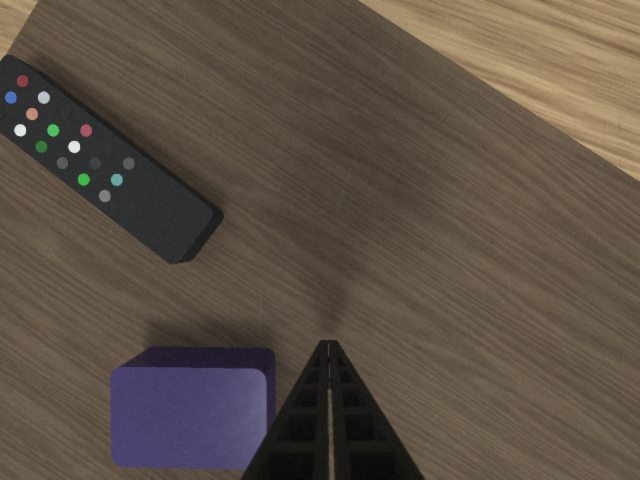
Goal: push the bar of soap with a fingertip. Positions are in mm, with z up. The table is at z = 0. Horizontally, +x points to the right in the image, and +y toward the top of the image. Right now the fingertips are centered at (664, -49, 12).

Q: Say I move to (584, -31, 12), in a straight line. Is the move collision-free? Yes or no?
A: Yes

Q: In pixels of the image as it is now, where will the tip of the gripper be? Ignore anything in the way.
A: (198, 316)

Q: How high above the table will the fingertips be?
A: 12 mm

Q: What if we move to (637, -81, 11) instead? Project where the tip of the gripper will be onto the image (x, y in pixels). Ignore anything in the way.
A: (285, 398)
